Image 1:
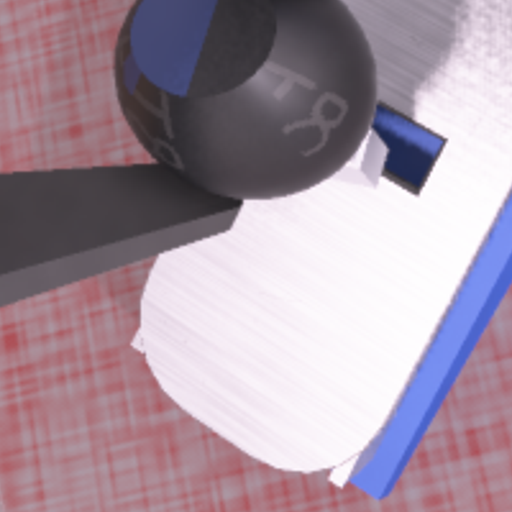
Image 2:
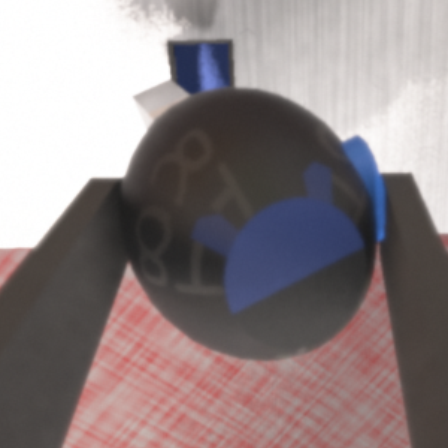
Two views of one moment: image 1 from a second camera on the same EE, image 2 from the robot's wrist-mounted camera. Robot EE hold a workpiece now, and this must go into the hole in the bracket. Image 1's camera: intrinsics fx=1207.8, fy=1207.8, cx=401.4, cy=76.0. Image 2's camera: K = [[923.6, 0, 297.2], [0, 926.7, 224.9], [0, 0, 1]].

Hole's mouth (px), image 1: (369, 132)
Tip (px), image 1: (321, 157)
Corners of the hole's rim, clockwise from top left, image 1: (324, 74), (441, 141), (416, 190), (300, 122)
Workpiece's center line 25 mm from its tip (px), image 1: (279, 112)
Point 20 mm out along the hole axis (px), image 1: (331, 136)
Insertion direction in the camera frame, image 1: [0.30, 0.01, 0.95]
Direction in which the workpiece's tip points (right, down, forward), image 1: [0.19, 0.33, 0.92]
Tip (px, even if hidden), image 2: (173, 144)
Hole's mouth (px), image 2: (204, 111)
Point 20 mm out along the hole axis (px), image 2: (198, 150)
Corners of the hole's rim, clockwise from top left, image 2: (172, 45), (227, 44), (234, 173), (182, 174)
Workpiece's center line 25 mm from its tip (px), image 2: (215, 188)
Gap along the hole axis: 18 mm
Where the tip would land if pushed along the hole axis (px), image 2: (180, 110)
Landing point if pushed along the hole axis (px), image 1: (356, 151)

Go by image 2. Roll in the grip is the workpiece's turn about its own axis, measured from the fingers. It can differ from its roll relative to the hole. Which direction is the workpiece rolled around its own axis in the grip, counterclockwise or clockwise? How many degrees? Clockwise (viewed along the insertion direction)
19° counterclockwise

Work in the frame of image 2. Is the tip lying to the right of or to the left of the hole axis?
Left

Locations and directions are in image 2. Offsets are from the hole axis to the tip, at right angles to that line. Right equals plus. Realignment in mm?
4 mm

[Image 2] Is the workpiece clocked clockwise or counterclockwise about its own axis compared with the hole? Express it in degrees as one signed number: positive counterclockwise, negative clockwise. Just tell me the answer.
18

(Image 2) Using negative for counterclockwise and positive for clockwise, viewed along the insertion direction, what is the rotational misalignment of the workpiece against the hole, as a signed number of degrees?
-18°

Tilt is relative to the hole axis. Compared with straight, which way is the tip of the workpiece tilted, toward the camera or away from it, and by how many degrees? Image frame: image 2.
Away from the camera, 9°

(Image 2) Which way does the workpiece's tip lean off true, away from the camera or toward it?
Away
